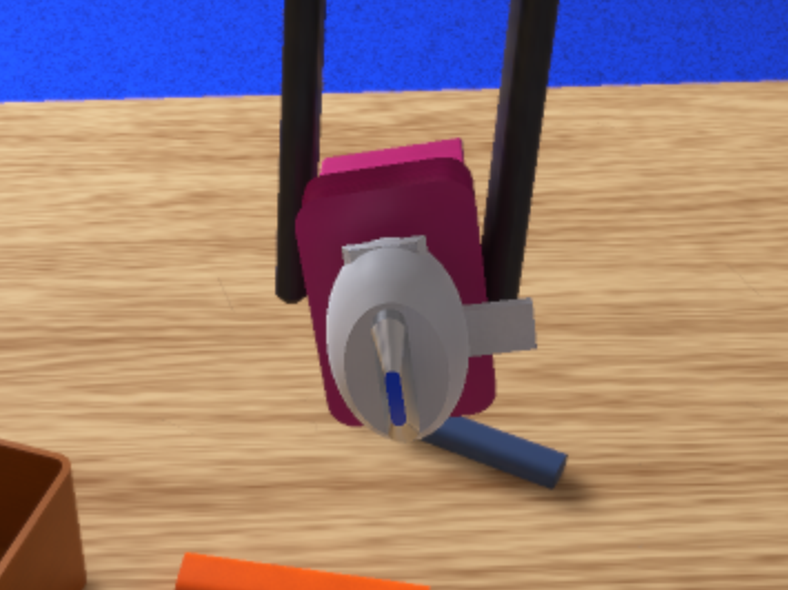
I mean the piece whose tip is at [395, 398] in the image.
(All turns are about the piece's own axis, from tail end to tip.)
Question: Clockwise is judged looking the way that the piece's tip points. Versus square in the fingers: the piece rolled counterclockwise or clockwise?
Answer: clockwise
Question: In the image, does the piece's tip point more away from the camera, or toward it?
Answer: toward
